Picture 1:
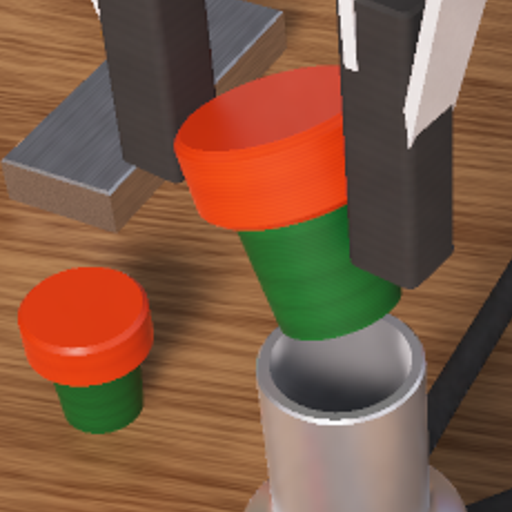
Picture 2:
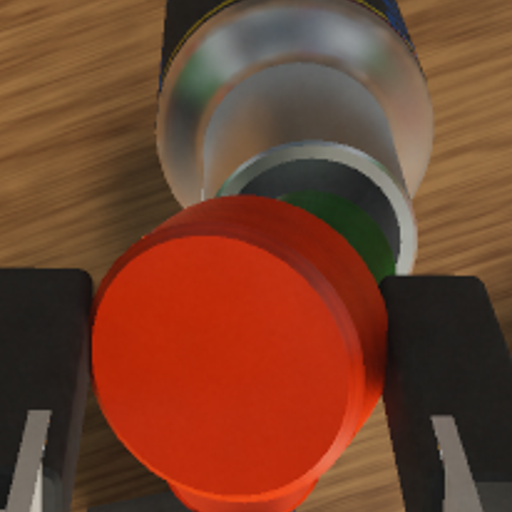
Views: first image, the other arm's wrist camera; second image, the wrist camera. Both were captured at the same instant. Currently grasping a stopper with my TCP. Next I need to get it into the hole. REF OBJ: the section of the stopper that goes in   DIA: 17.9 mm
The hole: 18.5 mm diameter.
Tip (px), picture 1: [340, 306]
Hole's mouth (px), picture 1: [340, 360]
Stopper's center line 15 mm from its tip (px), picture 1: [304, 201]
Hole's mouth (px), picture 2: [310, 243]
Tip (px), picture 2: [315, 270]
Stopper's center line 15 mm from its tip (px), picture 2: [266, 319]
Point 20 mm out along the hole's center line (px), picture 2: [321, 325]
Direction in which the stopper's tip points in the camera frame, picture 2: [0.33, -0.23, 0.92]
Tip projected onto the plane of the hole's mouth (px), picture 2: [311, 236]
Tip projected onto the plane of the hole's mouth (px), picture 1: [344, 356]
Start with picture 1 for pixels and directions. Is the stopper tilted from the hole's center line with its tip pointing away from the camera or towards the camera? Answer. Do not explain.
Towards
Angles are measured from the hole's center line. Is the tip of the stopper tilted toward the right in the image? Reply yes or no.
yes
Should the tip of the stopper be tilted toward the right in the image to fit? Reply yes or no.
no
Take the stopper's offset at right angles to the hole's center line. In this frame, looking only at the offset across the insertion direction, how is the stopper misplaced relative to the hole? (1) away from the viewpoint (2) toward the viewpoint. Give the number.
1
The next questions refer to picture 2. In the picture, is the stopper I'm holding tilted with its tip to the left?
No
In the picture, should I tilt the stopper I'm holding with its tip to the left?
Yes
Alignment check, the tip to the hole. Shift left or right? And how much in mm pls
0.2 mm left
